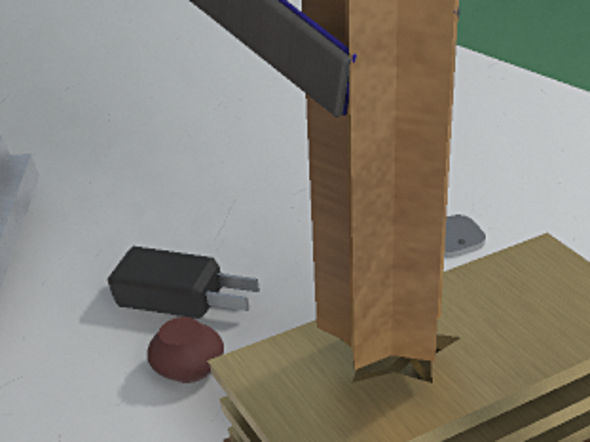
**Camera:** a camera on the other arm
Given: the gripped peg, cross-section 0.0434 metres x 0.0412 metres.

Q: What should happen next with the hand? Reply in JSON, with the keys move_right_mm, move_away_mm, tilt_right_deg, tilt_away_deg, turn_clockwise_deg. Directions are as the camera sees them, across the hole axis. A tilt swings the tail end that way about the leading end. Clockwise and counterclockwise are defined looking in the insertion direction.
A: {"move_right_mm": 4.1, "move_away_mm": 4.6, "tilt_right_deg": -6, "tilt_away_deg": 0, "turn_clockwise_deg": 18}
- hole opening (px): (397, 349)
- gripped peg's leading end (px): (383, 333)
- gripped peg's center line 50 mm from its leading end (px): (385, 198)
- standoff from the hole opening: 11 mm
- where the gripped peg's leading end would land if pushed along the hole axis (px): (387, 358)
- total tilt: 6.3°
